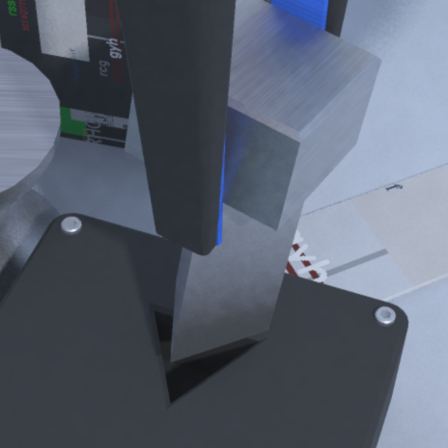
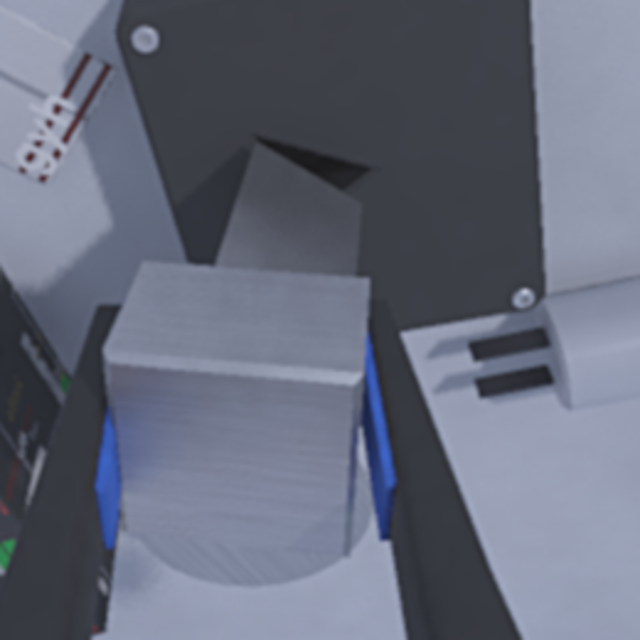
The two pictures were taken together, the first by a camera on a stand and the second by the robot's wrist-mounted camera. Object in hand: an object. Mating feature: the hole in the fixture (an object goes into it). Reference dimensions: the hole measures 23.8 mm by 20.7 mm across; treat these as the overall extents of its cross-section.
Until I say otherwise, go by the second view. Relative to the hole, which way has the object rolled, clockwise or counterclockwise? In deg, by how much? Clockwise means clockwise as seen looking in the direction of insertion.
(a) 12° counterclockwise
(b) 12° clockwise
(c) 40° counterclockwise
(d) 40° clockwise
b
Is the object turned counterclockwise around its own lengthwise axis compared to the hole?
no
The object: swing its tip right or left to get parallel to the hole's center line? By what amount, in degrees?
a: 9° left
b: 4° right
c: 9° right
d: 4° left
a
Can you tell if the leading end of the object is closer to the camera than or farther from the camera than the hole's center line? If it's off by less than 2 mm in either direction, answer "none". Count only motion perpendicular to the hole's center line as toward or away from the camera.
none
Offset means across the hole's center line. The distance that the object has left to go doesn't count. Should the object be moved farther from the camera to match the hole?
Yes
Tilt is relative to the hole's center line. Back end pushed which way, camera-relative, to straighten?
Away from the camera.
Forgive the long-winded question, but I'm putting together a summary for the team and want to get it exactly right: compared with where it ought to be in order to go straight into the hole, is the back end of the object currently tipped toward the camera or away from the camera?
Toward
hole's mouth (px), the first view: (194, 348)
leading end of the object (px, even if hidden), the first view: (204, 327)
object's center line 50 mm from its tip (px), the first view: (245, 145)
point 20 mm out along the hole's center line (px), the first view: (195, 290)
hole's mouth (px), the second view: (303, 184)
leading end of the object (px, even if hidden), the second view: (291, 196)
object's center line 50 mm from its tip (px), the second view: (254, 362)
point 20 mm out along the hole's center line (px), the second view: (311, 244)
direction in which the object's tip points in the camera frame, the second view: [0.15, -0.50, 0.85]
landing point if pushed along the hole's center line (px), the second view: (290, 182)
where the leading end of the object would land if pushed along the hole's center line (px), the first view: (204, 341)
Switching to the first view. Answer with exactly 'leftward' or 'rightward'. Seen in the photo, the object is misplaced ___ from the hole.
rightward
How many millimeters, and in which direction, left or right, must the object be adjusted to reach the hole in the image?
1.9 mm, left
